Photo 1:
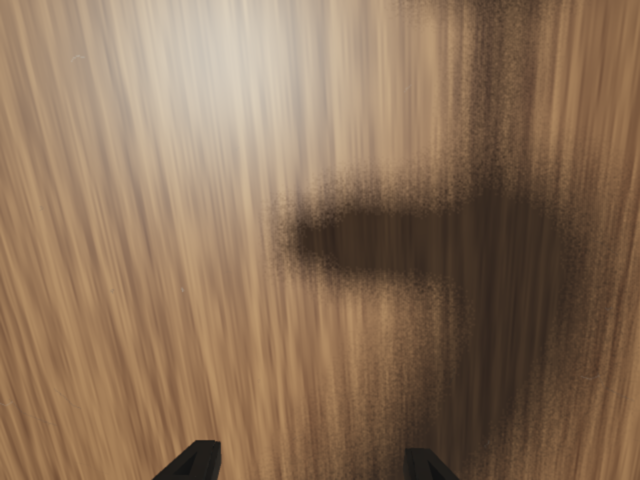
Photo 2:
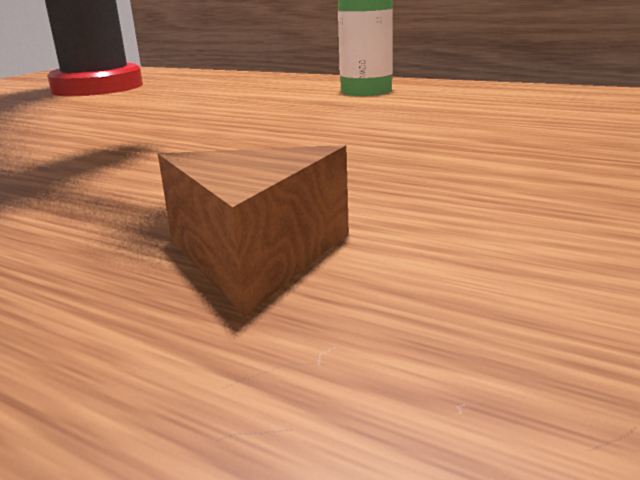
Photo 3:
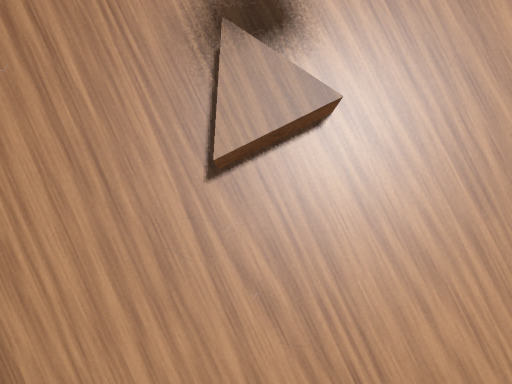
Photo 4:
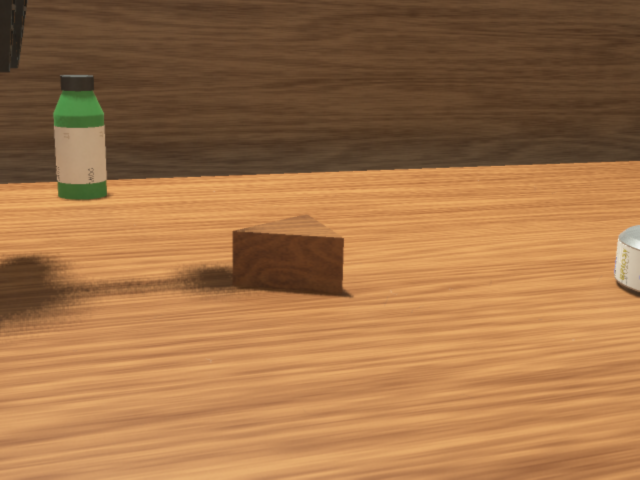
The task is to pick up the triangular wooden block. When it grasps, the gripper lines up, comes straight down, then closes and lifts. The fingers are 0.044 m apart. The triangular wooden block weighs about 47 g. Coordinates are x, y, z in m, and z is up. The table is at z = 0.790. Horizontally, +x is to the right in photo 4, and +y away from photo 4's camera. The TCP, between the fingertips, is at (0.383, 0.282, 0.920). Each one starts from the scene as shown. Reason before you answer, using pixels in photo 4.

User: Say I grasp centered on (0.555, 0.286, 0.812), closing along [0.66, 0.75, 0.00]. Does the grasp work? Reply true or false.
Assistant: Open fingertips: (249, 240) and (294, 230)
Their height above the table: 0.022 m
Way in: clear.
Between the pads: nothing. They close 0.009 m to the side of it.
Answer: false

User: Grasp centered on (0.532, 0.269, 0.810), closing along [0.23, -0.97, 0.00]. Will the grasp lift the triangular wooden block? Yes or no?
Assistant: Open fingertips: (231, 235) and (240, 251)
Their height above the table: 0.020 m
Way in: a finger hits the triangular wooden block at (244, 228).
Answer: No

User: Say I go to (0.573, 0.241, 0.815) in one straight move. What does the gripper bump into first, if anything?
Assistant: Path of the gripper's tip: (8, 69) to (296, 248)
Height above the table: 0.130 m to 0.025 m
After 0.205 m, a finger hits the triangular wooden block at (273, 221).
Answer: The triangular wooden block

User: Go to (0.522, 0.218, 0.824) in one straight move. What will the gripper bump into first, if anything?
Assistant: Path of the gripper's tip: (8, 69) to (211, 241)
Height above the table: 0.130 m to 0.034 m
Nothing is in the way.
Answer: Nothing

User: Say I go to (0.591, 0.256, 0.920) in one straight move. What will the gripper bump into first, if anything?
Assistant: Path of the gripper's tip: (8, 69) to (327, 79)
Height above the table: 0.130 m to 0.130 m
Nothing is in the way.
Answer: Nothing

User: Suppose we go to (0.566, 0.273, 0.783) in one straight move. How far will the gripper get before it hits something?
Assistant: Path of the gripper's tip: (8, 69) to (285, 281)
Height above the table: 0.130 m to -0.007 m
After 0.178 m, a finger hits the triangular wooden block at (240, 229).
Answer: About 0.178 m
